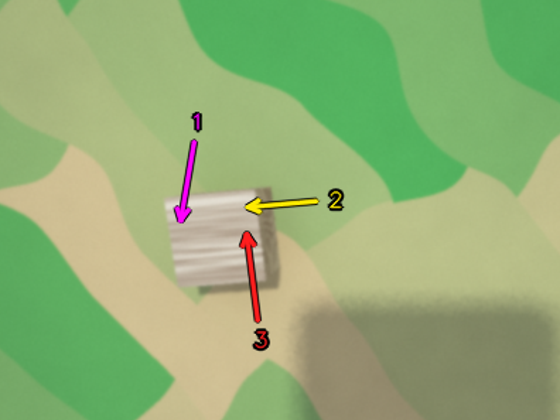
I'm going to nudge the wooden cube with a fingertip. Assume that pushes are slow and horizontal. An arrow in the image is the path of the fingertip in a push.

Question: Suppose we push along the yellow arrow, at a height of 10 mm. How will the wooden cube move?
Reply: It slides, and turns counterclockwise by about 35° (seen from above).
